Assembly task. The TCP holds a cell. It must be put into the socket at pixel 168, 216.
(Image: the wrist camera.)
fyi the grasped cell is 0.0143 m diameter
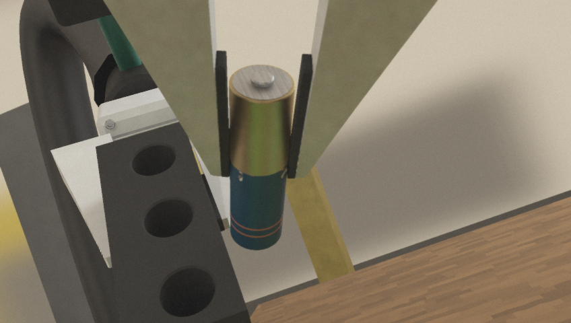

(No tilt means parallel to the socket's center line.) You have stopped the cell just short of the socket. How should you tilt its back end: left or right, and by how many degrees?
Left, 9°
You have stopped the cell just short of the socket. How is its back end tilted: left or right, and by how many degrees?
Right, 9°
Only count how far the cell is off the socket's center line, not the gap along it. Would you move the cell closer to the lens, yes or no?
No
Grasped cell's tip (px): (256, 230)
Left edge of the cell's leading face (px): (231, 235)
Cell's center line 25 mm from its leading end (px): (258, 165)
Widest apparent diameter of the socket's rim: 51 px
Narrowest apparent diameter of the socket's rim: 35 px
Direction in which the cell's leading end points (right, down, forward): [-0.06, 0.73, 0.68]
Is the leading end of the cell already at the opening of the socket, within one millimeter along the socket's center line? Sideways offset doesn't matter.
No
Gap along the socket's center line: 4.9 mm
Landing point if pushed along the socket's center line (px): (258, 241)
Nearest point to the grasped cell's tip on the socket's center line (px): (163, 205)
